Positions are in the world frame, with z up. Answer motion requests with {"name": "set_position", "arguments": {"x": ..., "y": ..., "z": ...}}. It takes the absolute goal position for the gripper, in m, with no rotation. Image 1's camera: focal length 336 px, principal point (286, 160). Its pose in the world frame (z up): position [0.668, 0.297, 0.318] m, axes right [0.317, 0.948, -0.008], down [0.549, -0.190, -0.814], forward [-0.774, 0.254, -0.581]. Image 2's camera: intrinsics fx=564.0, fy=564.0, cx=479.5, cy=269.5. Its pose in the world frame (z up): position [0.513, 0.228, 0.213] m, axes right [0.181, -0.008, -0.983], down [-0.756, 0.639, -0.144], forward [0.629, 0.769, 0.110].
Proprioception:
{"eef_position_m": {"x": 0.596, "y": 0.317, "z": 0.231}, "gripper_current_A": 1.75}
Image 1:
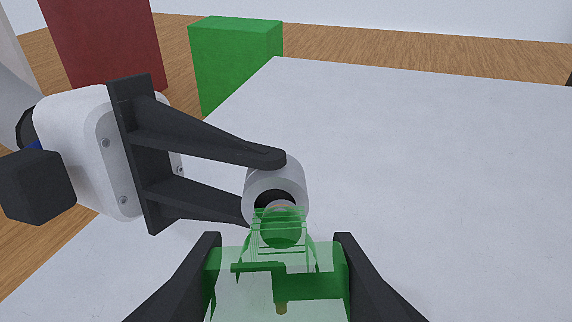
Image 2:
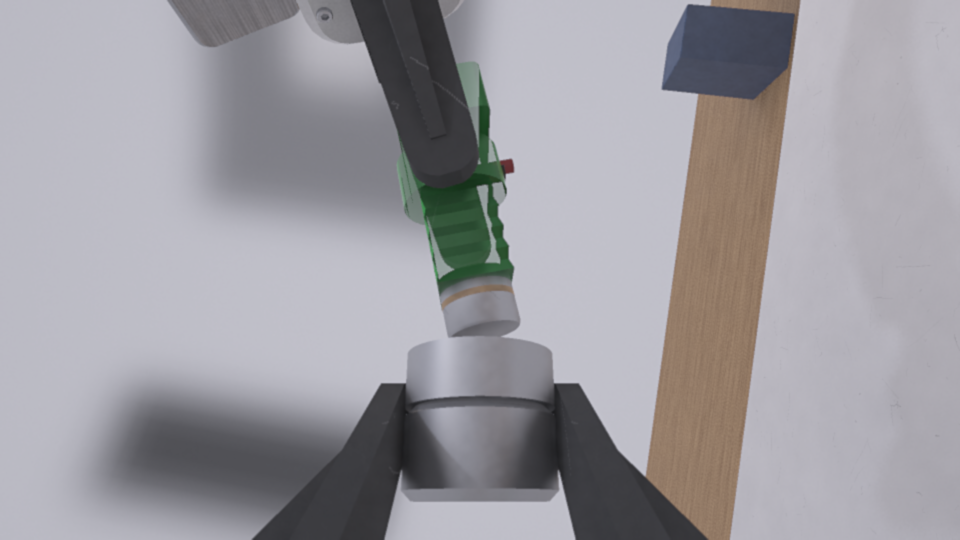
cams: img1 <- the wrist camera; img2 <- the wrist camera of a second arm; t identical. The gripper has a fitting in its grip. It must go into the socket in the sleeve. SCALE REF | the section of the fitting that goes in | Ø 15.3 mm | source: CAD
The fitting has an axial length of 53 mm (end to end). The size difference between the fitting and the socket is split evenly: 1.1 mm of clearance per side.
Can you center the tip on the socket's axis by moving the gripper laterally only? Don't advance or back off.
{"name": "set_position", "arguments": {"x": 0.595, "y": 0.315, "z": 0.232}}
